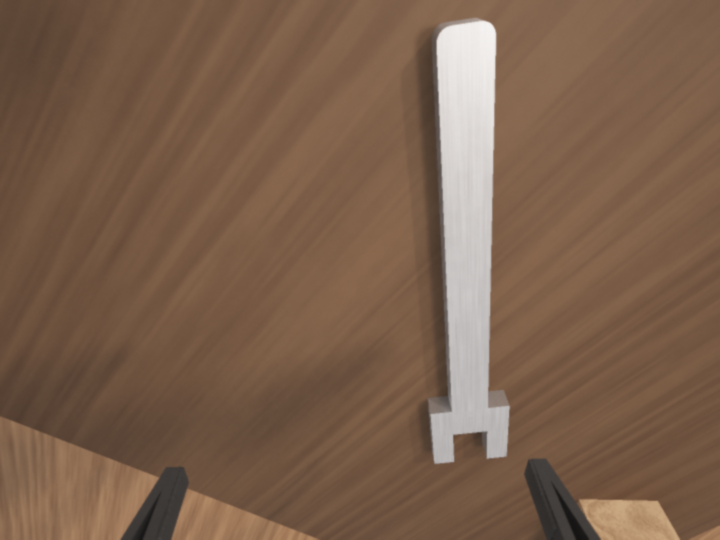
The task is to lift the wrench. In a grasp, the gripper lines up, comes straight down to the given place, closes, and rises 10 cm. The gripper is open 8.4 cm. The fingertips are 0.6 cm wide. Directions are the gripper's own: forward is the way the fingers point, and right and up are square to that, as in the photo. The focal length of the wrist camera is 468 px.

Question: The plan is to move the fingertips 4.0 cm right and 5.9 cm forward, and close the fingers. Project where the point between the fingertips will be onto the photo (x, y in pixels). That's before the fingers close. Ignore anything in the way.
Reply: (467, 317)

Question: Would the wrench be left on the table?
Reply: No.
